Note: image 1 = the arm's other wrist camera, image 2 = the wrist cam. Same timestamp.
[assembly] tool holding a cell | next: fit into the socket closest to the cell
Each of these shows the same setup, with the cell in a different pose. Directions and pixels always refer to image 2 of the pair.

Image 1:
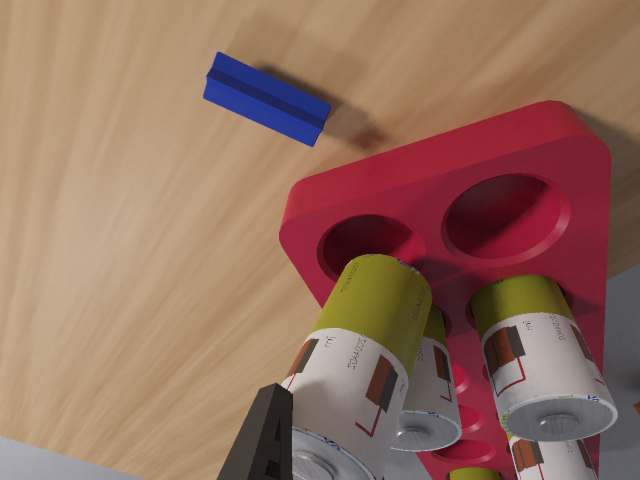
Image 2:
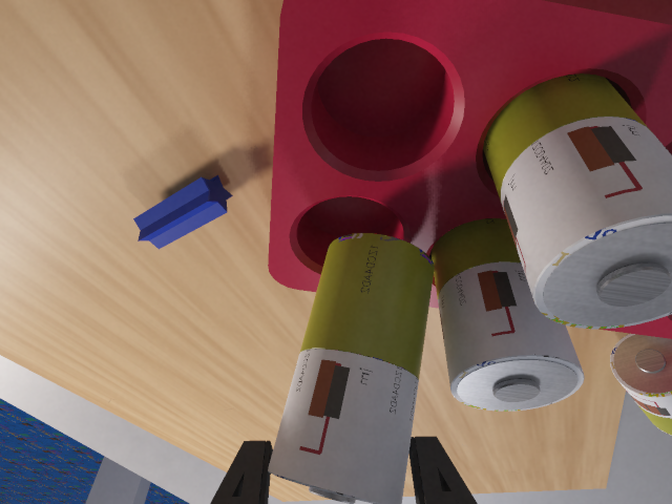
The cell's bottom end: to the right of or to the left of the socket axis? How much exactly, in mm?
Right, 8 mm
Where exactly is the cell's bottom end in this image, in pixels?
[380, 260]
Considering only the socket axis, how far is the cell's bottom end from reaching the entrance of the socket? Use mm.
7 mm

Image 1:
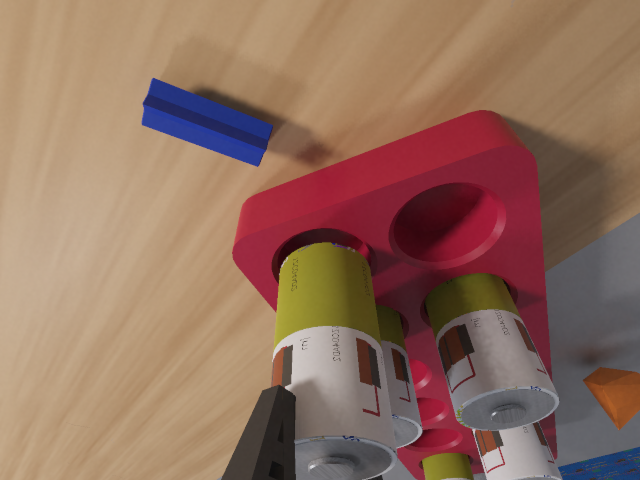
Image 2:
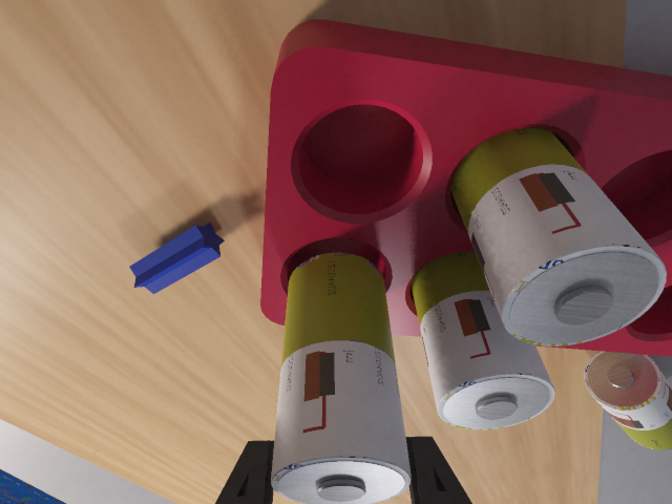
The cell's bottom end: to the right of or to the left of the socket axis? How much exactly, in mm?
0 mm
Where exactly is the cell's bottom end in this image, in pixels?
[336, 286]
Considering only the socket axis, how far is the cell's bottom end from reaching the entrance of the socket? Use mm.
3 mm

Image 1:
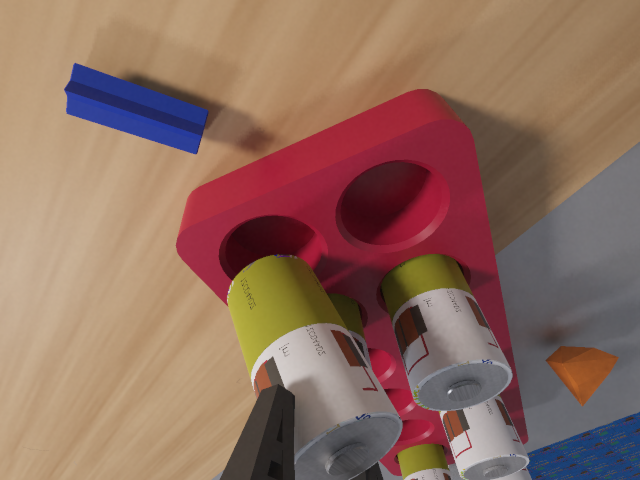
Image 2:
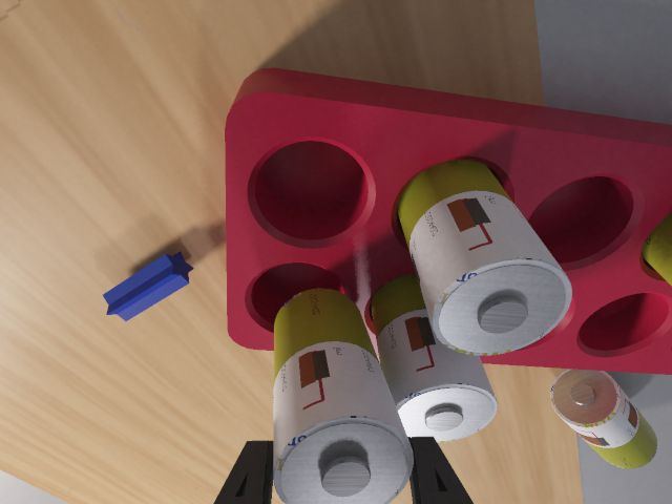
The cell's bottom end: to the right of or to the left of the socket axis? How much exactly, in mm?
Right, 6 mm
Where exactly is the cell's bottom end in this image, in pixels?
[318, 327]
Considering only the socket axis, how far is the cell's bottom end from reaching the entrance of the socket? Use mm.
5 mm

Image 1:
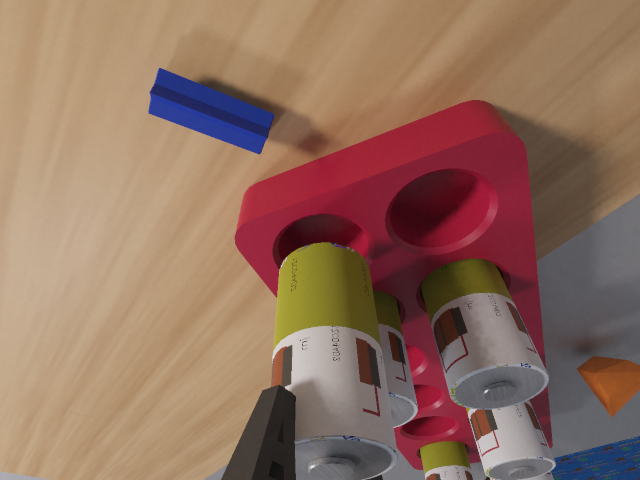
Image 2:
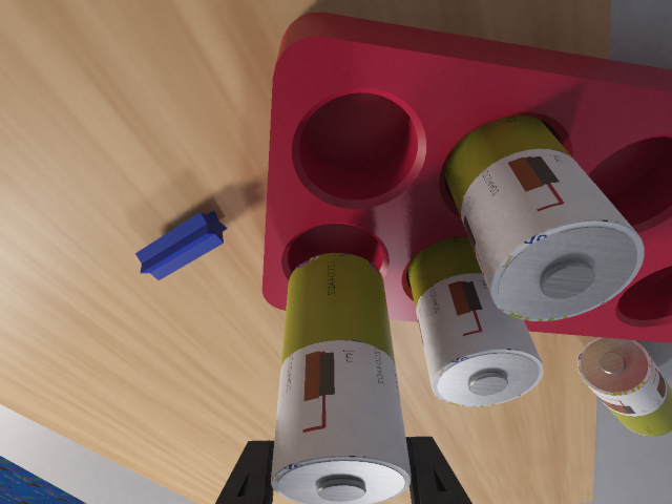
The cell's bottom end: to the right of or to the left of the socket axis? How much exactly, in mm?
0 mm
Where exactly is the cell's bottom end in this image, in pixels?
[336, 286]
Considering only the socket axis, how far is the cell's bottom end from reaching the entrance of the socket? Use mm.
9 mm

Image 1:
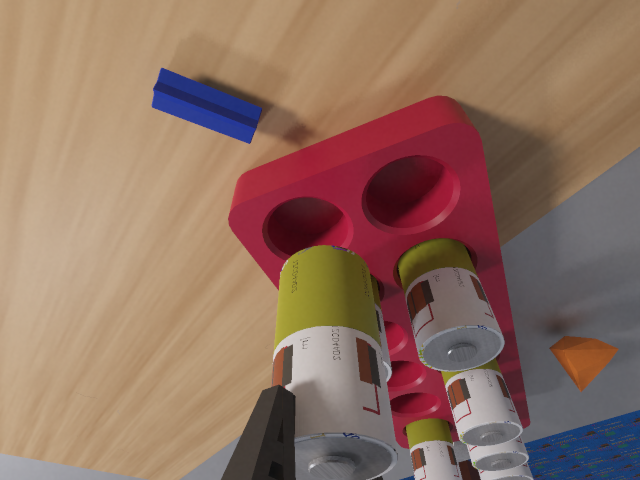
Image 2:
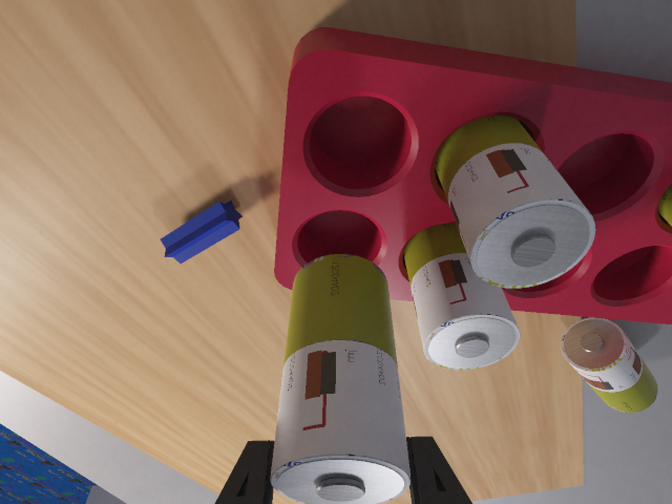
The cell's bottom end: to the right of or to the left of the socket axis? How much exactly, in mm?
0 mm
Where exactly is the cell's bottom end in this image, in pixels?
[340, 288]
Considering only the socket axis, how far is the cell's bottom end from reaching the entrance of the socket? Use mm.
24 mm
